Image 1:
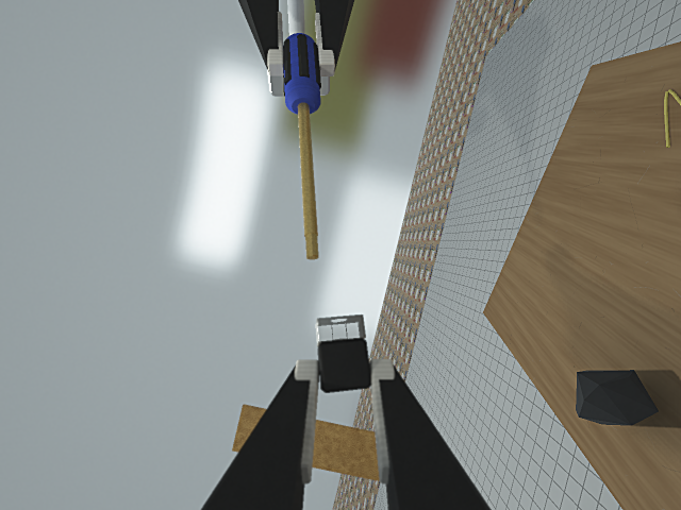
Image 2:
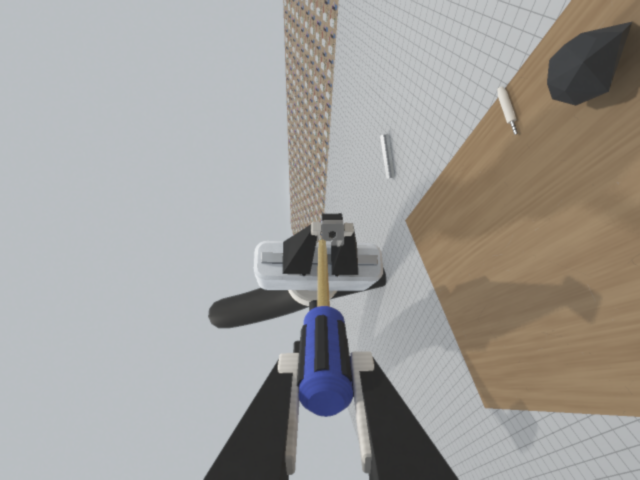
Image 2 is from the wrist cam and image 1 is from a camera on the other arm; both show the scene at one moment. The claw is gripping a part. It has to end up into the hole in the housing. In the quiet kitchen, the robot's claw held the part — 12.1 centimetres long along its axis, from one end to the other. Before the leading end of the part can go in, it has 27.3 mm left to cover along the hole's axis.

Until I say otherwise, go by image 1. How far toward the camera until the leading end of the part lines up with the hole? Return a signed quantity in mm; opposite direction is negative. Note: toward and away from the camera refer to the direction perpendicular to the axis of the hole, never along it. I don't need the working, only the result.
5.6
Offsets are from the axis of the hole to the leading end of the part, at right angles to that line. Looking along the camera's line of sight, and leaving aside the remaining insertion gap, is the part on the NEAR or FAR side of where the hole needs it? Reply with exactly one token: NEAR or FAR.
FAR
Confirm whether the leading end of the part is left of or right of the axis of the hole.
Left
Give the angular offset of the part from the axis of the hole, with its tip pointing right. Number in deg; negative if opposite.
-1
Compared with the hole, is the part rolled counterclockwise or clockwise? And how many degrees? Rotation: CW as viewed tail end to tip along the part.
Hard to tell from this view: somewhere between 25° clockwise and 8° counterclockwise. A closer look or another angle would help.
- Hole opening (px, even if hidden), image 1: (338, 320)
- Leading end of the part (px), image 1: (312, 257)
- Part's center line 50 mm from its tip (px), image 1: (306, 155)
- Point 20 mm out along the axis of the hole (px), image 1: (333, 268)
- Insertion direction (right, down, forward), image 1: [0.10, 0.93, -0.35]
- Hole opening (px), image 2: (332, 234)
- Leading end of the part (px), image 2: (322, 242)
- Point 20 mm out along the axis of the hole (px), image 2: (333, 246)
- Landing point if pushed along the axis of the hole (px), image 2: (322, 227)
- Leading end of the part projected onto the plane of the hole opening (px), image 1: (318, 325)
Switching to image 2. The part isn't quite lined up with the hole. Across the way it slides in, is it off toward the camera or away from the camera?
toward
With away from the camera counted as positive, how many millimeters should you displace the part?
6.0 mm
